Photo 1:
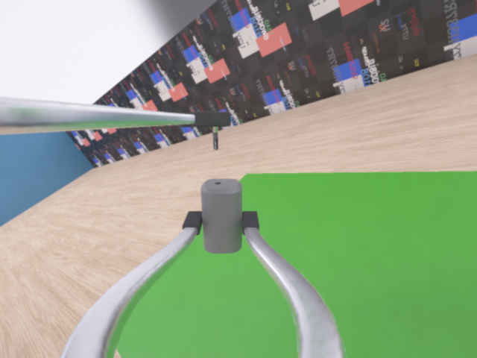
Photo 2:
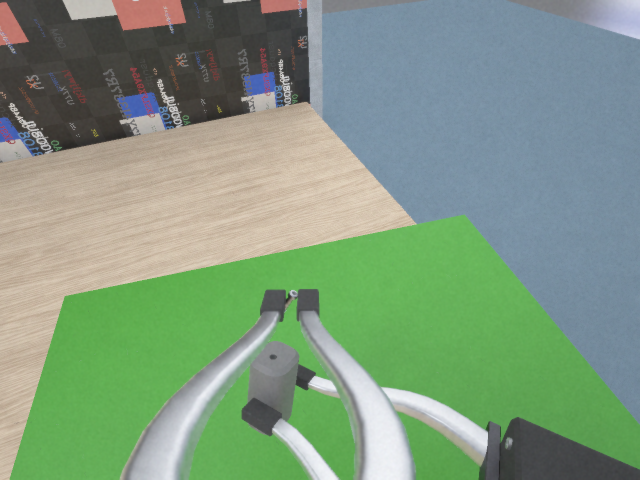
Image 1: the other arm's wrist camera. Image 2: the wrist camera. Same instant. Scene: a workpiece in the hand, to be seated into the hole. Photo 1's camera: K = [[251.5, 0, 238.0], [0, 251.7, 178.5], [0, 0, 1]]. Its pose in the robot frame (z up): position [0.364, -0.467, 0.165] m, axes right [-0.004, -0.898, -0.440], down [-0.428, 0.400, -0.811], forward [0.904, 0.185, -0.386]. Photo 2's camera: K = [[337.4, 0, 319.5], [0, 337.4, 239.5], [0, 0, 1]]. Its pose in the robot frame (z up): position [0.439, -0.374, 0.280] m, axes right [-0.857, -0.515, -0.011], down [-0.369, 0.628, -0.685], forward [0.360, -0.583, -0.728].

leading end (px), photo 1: (215, 148)
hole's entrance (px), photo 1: (217, 183)
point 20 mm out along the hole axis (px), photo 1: (216, 151)
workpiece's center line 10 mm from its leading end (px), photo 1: (215, 134)
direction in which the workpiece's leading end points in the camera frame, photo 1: [-0.04, 0.72, 0.69]
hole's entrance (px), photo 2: (273, 357)
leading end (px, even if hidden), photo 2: (273, 323)
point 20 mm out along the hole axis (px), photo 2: (276, 325)
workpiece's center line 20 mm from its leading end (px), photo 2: (291, 296)
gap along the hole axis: 21.1 mm
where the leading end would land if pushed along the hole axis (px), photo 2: (270, 356)
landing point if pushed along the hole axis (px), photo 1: (216, 182)

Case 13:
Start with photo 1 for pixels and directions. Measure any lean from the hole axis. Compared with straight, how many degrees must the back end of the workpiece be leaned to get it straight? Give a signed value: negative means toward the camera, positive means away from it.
+24°

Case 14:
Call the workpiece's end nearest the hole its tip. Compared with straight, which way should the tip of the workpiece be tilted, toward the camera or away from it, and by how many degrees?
Toward the camera, 24°

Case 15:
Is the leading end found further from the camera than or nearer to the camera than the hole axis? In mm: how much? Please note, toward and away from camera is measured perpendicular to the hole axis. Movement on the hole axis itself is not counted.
further, 1.4 mm

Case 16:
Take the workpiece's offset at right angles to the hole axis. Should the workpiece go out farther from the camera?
No
